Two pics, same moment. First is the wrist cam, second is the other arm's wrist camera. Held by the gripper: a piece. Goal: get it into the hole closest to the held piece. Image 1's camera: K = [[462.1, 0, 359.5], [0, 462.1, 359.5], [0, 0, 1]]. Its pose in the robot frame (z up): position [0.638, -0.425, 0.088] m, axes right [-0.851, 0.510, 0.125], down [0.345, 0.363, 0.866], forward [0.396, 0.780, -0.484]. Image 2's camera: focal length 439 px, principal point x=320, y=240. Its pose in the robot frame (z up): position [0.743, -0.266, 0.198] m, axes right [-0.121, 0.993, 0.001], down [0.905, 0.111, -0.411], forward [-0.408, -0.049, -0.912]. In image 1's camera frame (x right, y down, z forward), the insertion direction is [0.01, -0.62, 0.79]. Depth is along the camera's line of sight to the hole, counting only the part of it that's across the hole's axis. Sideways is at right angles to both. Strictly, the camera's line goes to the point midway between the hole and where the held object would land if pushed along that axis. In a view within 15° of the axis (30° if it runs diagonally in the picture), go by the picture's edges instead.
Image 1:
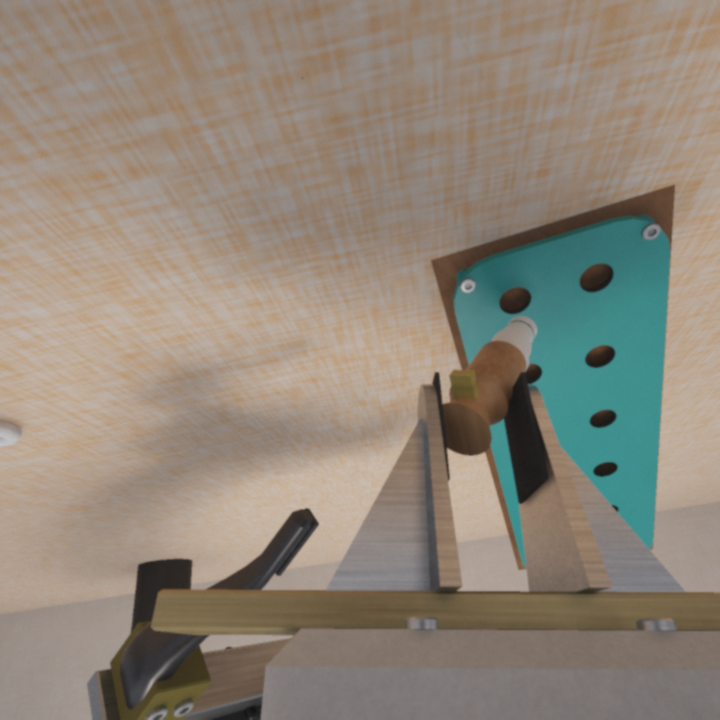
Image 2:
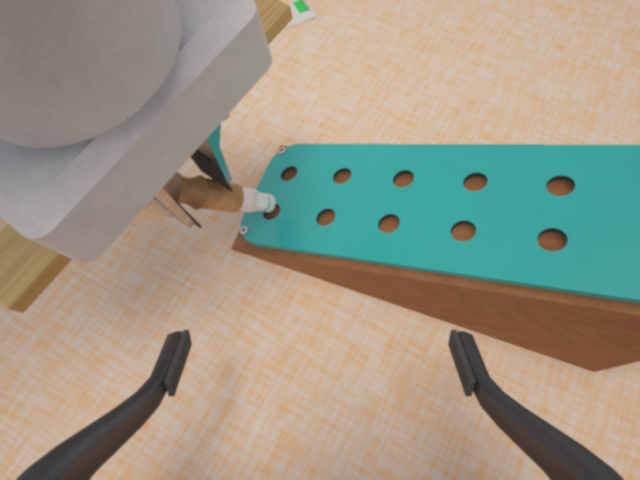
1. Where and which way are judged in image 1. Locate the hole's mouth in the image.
x=515, y=300
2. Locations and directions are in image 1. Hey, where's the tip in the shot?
x=522, y=328
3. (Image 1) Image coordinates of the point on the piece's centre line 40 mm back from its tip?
x=474, y=406
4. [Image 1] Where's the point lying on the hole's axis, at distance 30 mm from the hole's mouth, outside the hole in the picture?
x=546, y=364
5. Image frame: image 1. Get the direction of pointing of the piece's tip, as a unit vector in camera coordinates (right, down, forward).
[0.52, -0.49, 0.70]
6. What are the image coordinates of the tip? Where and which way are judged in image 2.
x=269, y=203
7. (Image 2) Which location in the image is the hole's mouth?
x=271, y=211
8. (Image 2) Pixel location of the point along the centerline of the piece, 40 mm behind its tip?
x=192, y=191
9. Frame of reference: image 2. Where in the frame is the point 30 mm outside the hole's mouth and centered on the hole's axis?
x=238, y=172
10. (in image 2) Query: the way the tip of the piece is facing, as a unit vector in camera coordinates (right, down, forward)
[0.67, 0.05, 0.74]
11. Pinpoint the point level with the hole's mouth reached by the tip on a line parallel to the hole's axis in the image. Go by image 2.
x=278, y=213
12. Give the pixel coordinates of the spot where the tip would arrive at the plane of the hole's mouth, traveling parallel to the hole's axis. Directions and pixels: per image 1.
x=515, y=312
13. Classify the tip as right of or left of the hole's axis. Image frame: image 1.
Left
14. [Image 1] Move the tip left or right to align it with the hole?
Right
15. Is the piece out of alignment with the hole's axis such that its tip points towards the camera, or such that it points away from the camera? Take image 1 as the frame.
Away
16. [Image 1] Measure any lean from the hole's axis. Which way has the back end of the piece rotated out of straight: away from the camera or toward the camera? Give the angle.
Toward the camera, 20°
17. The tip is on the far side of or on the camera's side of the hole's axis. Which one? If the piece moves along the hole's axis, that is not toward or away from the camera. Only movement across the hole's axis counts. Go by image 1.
Far side
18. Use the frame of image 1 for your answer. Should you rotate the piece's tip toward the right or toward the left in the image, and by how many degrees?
Toward the left, 24°
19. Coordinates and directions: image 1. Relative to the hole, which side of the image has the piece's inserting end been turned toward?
Right
